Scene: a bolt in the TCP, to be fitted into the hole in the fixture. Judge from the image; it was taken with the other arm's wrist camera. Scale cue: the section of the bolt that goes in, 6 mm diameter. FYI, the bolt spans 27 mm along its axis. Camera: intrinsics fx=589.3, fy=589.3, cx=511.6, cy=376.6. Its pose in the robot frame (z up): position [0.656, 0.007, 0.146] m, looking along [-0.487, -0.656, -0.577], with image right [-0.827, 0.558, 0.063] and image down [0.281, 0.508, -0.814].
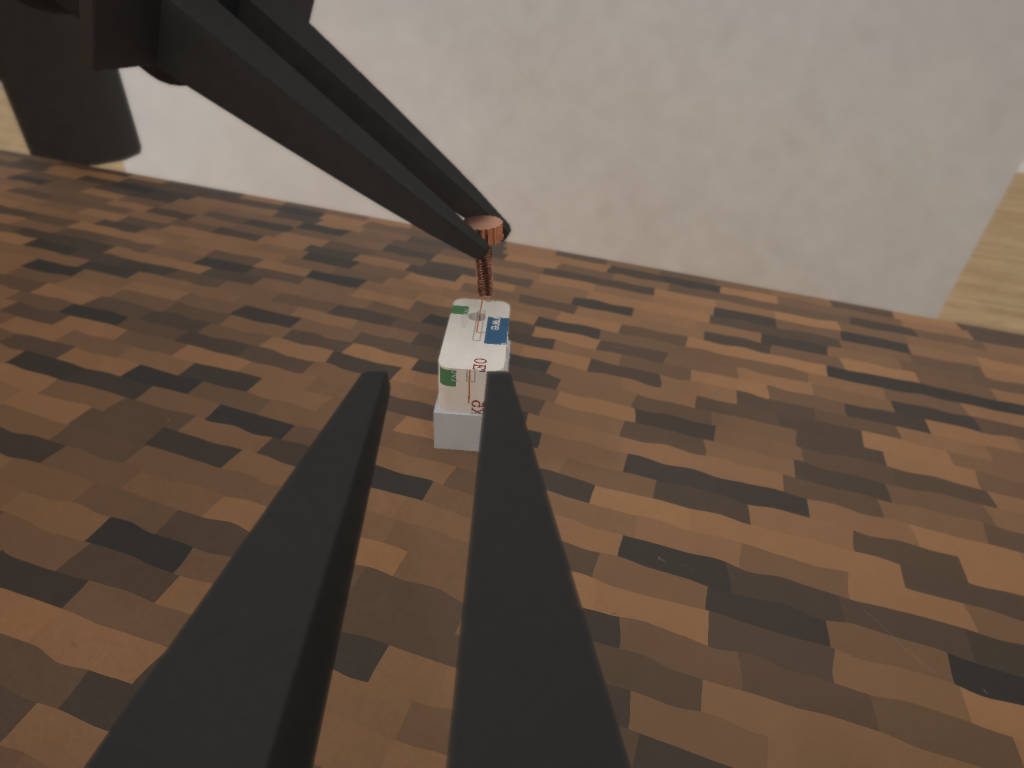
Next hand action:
Tilt the bolt's upper end 4.8 deg to the right, pivoting on its lower end. Shift the bolt 3 mm to the left and 1 mm away from the viewer. Then slide it straight in.
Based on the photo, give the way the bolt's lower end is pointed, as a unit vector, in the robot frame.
[-0.06, 0.06, -1.00]
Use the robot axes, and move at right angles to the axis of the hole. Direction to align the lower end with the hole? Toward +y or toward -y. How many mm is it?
-y, 3 mm
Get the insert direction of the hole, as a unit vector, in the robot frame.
[0.00, 0.00, -1.00]
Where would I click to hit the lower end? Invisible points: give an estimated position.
(485, 294)
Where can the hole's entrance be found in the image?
(477, 316)
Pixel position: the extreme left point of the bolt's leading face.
(477, 294)
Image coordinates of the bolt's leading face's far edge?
(485, 290)
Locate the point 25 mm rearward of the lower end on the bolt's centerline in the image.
(482, 228)
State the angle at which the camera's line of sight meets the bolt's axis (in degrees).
63.5 deg
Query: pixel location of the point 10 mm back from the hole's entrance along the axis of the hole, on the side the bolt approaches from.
(477, 292)
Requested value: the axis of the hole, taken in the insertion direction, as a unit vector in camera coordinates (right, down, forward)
[-0.06, 0.81, 0.58]
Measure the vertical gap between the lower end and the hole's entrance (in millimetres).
10 mm
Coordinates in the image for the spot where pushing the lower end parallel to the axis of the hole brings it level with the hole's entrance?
(484, 318)
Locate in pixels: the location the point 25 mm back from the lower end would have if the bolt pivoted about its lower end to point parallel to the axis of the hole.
(488, 228)
